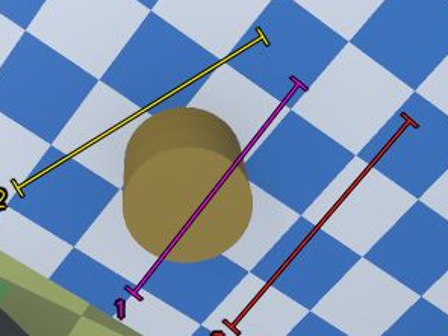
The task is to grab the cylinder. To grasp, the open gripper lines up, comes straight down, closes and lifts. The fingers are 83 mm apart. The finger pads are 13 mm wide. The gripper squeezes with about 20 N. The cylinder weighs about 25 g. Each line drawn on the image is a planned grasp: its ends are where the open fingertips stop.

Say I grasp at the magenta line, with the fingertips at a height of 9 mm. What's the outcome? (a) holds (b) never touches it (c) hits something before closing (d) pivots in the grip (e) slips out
a
